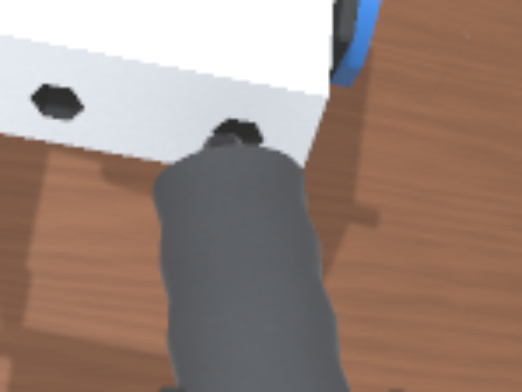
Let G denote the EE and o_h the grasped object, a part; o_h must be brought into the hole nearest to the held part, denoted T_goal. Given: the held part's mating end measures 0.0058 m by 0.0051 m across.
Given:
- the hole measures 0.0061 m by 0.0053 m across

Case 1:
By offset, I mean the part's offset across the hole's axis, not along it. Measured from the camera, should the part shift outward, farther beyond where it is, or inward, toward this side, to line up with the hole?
Outward

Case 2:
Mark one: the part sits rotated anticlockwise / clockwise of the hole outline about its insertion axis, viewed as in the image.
anticlockwise

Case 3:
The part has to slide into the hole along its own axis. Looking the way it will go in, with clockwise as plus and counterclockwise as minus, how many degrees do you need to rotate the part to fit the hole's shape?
+13°

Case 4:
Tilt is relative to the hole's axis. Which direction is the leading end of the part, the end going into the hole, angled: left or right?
left

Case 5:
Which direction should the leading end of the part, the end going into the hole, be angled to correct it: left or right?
right

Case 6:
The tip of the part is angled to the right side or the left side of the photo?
It is angled to the left side.

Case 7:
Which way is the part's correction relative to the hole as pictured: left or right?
Right

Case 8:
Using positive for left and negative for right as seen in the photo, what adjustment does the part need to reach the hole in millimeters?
-1.5 mm

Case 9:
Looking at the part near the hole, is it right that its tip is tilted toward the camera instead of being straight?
No

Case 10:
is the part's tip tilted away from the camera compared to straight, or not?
yes
